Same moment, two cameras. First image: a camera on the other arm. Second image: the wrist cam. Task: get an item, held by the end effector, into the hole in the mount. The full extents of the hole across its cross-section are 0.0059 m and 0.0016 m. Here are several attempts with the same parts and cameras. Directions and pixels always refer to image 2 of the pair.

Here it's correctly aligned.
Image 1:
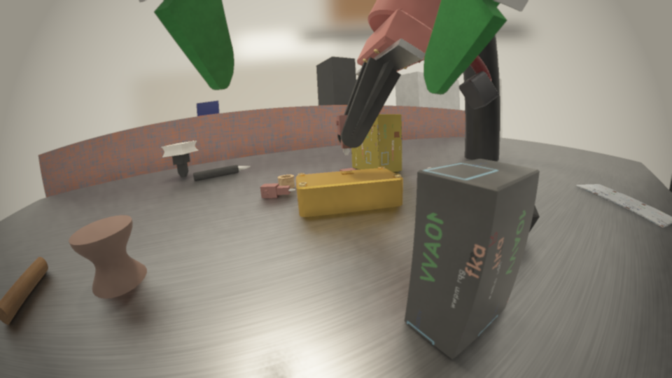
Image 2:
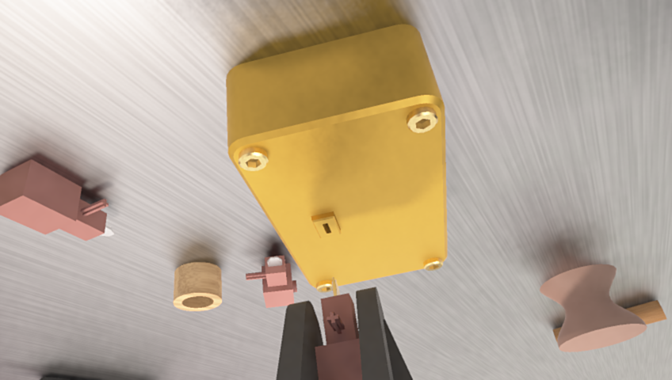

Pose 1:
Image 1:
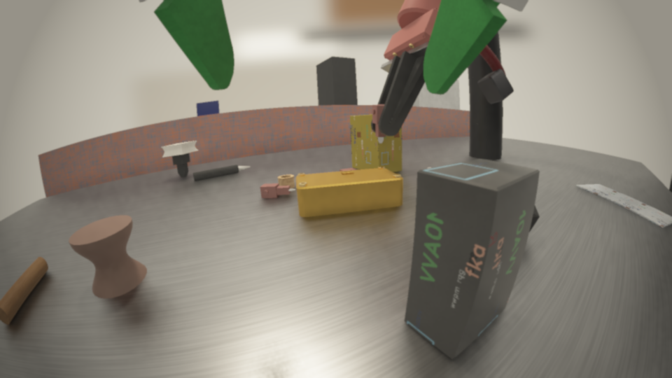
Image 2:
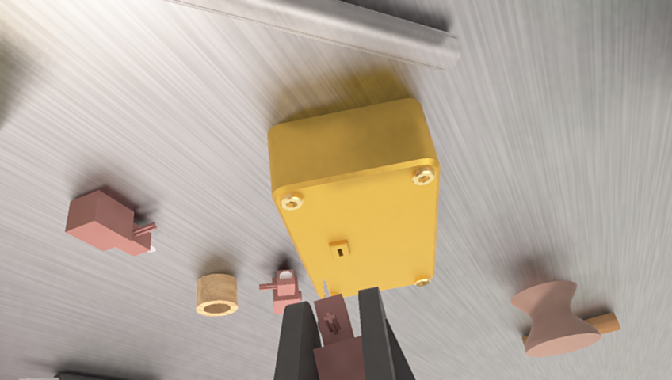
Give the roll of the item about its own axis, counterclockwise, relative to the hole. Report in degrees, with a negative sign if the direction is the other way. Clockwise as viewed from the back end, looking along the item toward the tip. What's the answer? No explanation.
0
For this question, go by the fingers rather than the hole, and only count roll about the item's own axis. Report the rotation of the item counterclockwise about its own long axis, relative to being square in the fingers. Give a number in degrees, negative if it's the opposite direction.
-2
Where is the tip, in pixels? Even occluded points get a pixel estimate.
(324, 281)
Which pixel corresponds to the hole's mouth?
(340, 252)
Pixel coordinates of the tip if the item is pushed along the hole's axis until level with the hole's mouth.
(314, 204)
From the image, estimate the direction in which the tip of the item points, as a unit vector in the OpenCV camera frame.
[-0.23, -0.81, 0.55]
